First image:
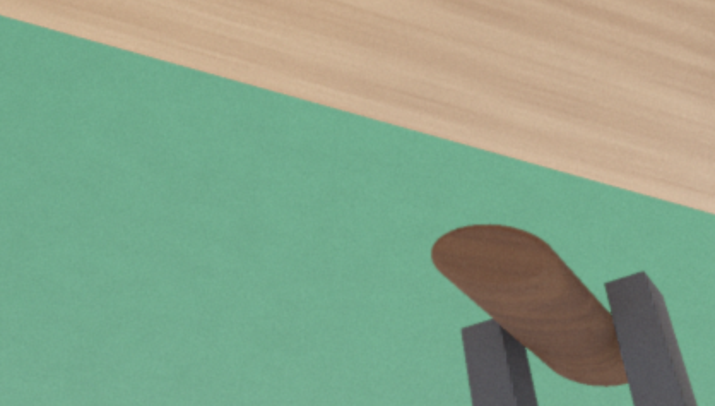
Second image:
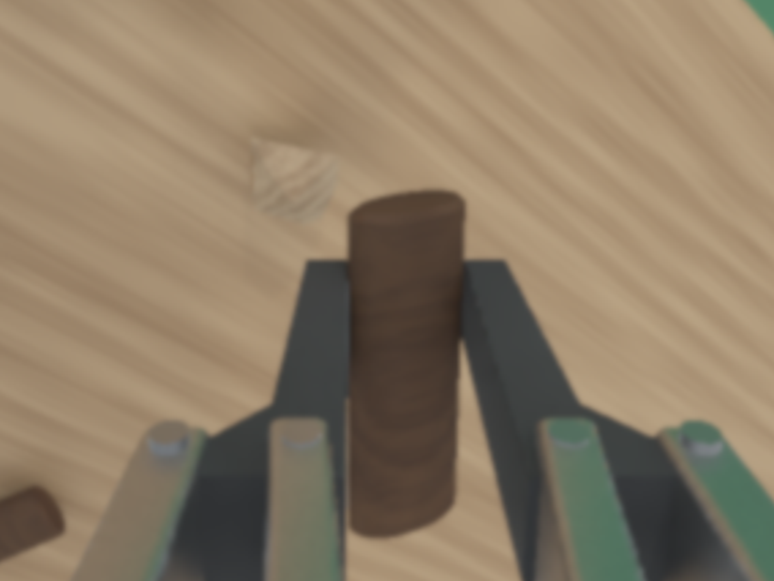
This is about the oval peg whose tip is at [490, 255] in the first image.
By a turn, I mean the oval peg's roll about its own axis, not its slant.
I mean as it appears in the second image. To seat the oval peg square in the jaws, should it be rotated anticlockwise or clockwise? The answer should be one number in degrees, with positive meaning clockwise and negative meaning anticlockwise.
26
